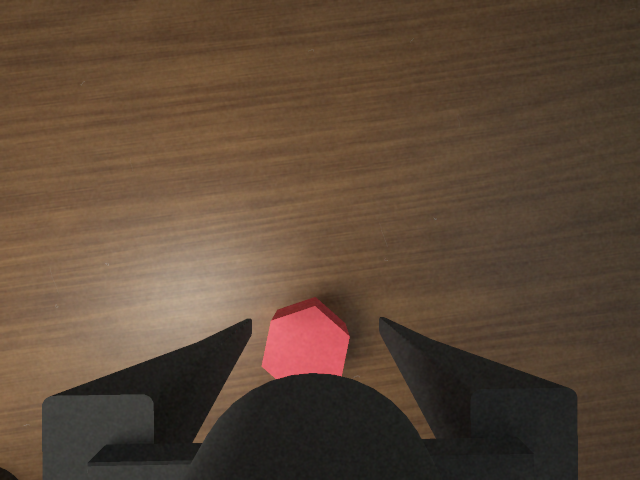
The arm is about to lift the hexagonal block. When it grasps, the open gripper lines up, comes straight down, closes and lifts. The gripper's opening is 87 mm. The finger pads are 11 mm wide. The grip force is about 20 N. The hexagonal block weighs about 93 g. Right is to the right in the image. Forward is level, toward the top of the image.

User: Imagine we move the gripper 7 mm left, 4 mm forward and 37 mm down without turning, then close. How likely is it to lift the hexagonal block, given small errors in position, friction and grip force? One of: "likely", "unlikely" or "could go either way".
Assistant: could go either way
